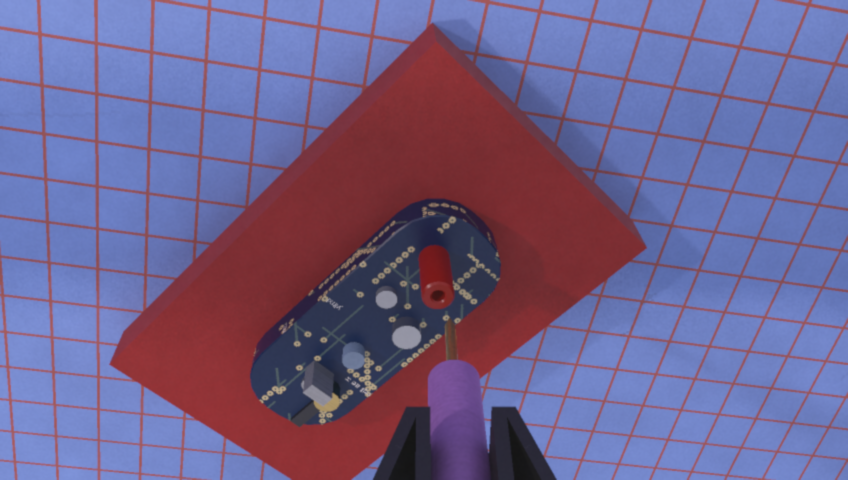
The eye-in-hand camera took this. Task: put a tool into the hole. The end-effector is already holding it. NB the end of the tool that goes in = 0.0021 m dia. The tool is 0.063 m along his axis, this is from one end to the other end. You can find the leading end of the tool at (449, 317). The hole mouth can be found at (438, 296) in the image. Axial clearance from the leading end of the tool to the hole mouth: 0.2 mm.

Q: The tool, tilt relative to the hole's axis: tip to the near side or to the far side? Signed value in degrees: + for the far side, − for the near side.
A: 4
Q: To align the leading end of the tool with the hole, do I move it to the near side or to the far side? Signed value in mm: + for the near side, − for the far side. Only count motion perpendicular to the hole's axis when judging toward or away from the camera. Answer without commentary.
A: 5.3
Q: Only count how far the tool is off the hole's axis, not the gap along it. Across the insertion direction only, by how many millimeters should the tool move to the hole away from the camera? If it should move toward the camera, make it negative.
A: -5.3 mm
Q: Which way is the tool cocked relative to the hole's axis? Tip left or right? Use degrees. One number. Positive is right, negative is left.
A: 2
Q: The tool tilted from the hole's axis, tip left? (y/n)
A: no
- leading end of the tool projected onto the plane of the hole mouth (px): (449, 317)
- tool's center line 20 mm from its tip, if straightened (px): (457, 382)
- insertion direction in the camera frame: [-0.05, -0.51, 0.86]
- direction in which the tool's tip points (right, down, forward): [-0.01, -0.45, 0.89]
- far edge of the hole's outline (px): (438, 302)
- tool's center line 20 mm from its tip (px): (453, 377)
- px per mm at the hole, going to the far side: 4.2
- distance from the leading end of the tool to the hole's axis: 5.6 mm
